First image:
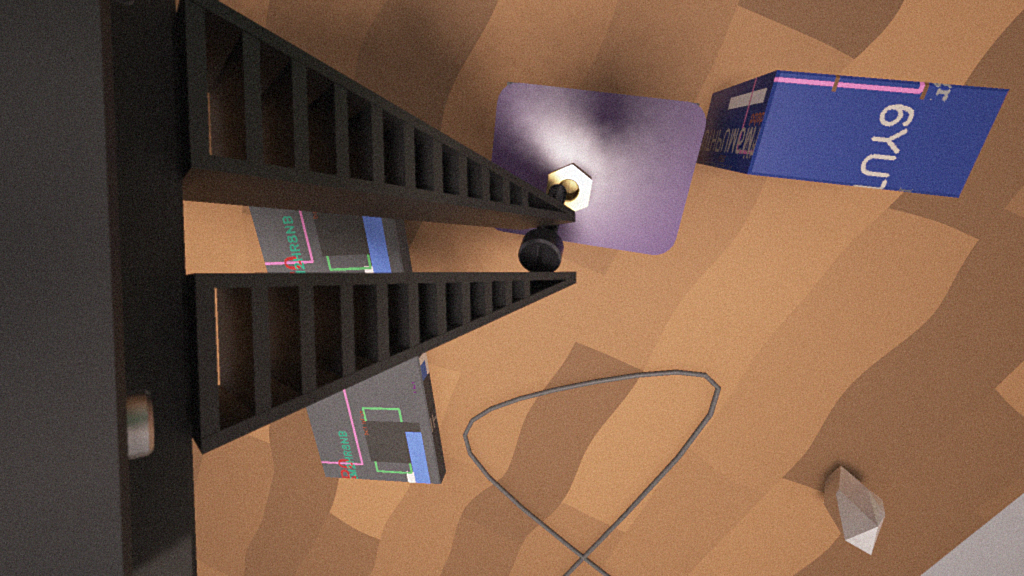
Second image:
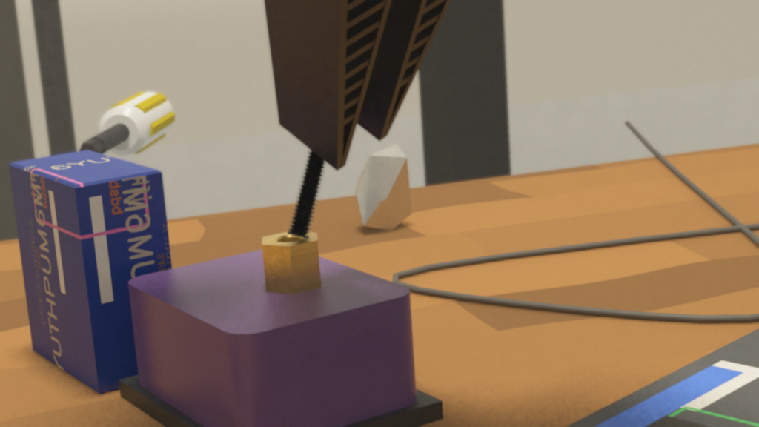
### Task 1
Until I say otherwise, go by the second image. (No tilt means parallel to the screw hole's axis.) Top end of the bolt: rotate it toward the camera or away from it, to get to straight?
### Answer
Toward
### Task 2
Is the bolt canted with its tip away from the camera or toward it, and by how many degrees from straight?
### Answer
Tip toward the camera, 9°
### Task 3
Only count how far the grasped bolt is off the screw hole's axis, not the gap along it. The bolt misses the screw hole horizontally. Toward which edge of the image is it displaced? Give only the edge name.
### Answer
right
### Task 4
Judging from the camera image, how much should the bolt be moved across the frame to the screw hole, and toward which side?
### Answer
1.8 mm toward the left
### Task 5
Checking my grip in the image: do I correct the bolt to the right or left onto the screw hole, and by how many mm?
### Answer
Left, 1.8 mm
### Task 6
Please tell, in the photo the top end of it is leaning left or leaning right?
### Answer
right
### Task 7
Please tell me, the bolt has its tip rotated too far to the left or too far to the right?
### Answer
Too far to the left.
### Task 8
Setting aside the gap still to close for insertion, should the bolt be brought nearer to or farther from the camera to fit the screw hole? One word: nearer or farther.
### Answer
farther
